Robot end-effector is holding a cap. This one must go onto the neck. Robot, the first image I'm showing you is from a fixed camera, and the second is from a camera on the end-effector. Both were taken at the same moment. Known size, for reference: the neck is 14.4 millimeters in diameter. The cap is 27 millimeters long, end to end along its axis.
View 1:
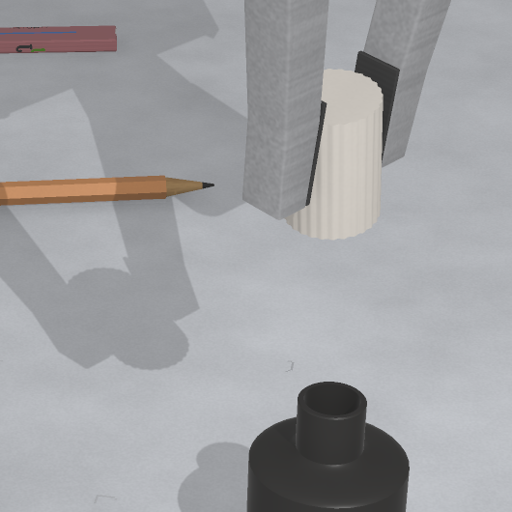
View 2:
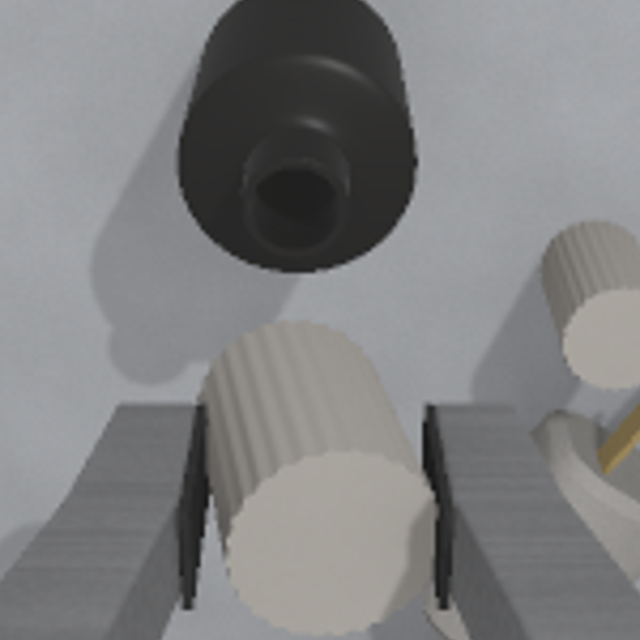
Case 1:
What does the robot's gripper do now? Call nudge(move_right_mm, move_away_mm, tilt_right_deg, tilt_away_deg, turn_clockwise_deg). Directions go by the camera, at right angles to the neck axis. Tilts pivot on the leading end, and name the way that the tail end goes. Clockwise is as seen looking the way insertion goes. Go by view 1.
nudge(2.6, -1.8, 3, 10, 0)
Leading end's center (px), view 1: (330, 209)
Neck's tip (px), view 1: (332, 399)
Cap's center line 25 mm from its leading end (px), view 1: (331, 105)
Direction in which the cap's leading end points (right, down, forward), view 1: [0.10, 0.79, 0.60]
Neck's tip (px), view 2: (295, 209)
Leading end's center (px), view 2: (289, 405)
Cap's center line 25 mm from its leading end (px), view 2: (331, 534)
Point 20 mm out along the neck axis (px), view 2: (292, 276)
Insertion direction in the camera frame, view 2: [0.00, -0.57, 0.82]
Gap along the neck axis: 43.7 mm
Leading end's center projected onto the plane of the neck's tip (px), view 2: (295, 231)
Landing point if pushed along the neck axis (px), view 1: (320, 393)

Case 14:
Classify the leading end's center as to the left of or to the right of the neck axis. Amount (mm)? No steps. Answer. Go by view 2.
Right, 0.2 mm
